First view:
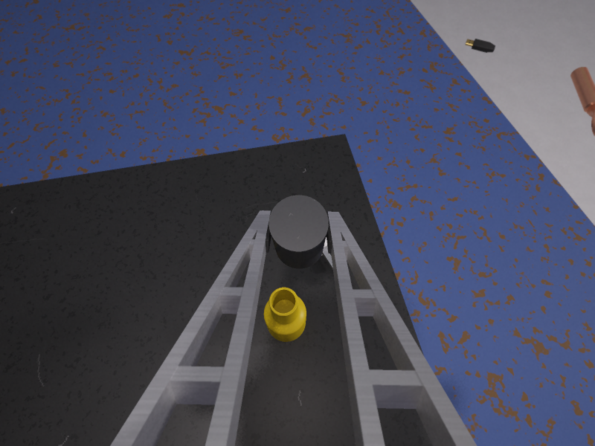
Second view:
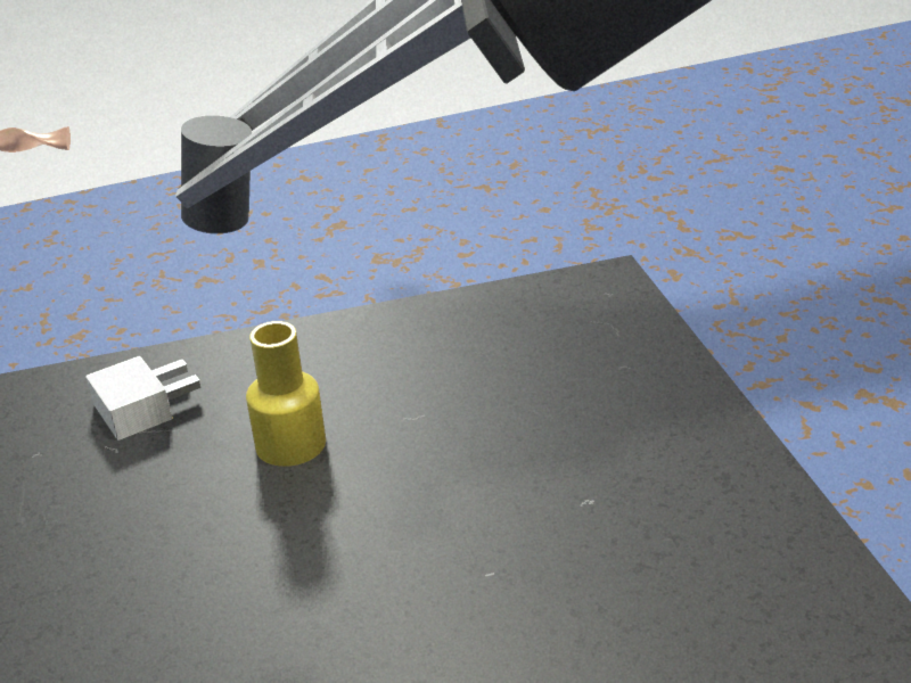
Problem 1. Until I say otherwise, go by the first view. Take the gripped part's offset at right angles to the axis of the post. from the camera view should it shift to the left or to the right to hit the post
to the left

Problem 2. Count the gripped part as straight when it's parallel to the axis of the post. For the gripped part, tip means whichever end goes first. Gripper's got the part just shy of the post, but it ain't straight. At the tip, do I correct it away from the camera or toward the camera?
Toward

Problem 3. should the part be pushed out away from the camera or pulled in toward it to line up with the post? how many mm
pulled in toward the camera, 12.4 mm
